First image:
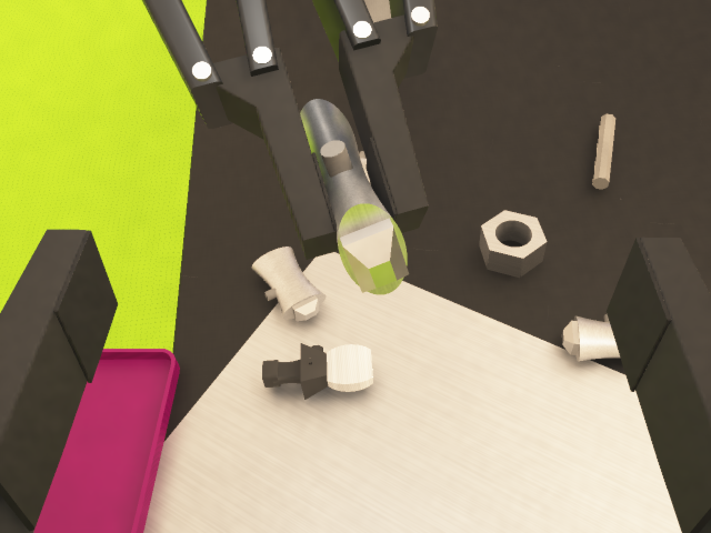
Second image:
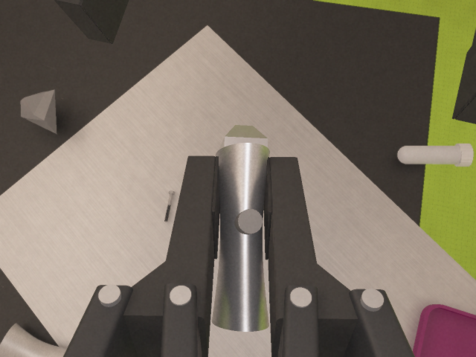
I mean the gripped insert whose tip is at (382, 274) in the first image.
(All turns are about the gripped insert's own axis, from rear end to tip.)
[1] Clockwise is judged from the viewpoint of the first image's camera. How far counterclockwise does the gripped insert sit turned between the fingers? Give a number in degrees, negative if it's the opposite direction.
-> 7.9

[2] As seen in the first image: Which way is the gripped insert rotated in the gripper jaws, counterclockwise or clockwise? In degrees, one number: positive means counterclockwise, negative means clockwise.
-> 7.9
